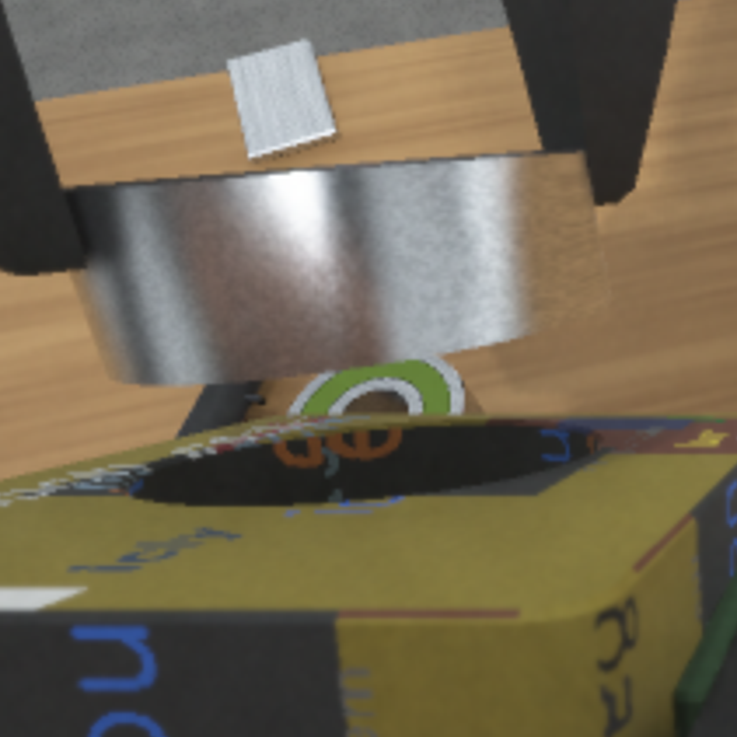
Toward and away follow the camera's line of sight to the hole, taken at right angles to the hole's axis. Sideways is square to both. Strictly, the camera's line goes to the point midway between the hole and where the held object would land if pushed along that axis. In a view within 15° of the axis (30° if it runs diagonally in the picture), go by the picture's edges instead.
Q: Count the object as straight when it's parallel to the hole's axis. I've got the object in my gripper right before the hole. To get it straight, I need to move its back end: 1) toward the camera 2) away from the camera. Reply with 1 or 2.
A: 2
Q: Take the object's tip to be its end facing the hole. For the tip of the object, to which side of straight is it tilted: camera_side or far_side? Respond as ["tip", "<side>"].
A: ["tip", "far_side"]
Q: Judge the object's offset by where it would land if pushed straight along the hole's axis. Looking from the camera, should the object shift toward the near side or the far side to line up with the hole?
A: Far side
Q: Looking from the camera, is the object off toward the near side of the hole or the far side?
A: Near side
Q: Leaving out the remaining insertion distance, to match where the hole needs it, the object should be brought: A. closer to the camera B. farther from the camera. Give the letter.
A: B
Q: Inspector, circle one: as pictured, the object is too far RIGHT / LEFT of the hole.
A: Right
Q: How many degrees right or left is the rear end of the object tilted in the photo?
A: 7° left.
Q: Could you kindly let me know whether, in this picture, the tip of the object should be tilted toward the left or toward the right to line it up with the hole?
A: The tip should be tilted toward the left.
